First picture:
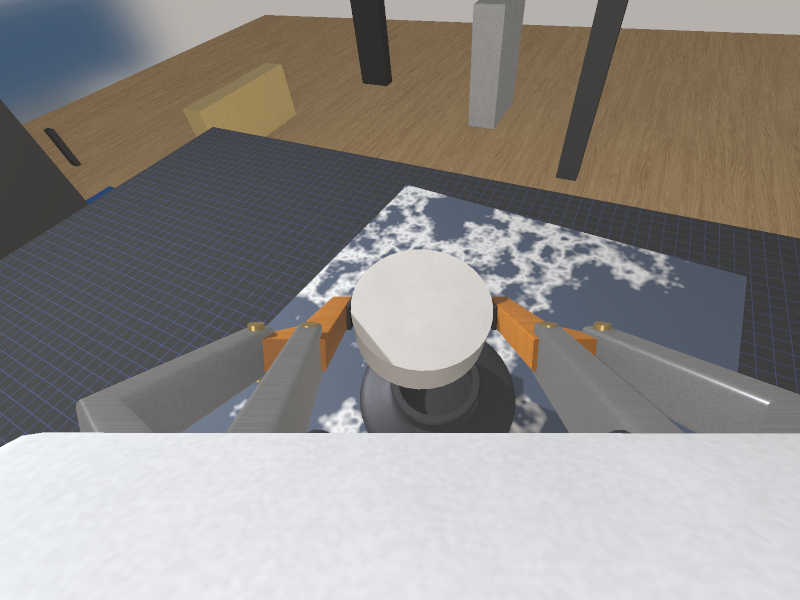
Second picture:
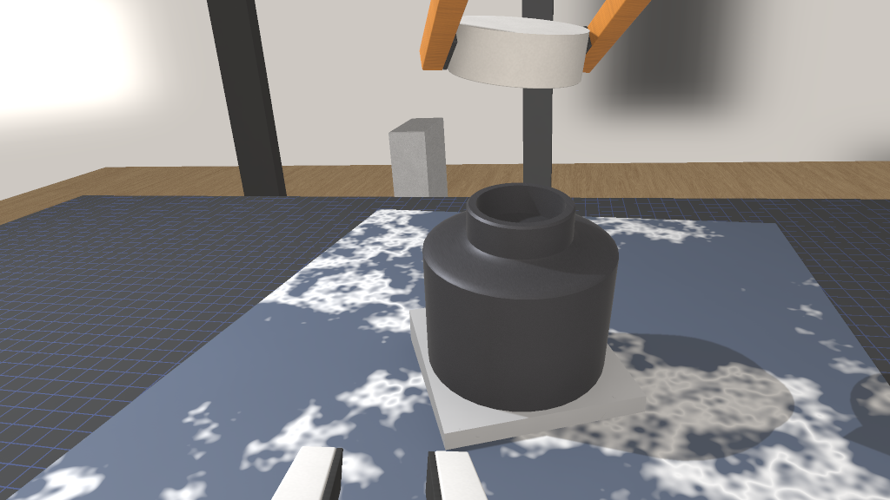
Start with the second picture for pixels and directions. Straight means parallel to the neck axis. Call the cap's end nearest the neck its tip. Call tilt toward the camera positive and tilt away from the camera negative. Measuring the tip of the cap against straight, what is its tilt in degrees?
+2°

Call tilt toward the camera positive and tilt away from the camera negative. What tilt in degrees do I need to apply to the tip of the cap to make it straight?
-2°

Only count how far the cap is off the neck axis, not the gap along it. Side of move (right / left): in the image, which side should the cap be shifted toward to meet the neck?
Right

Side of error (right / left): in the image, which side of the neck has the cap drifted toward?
Left

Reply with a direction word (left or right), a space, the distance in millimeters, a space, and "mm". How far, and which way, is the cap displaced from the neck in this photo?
left 4.8 mm

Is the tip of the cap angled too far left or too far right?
Too far left

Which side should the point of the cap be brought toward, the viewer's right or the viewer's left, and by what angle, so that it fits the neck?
The viewer's right, 5°

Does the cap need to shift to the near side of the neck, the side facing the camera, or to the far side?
far
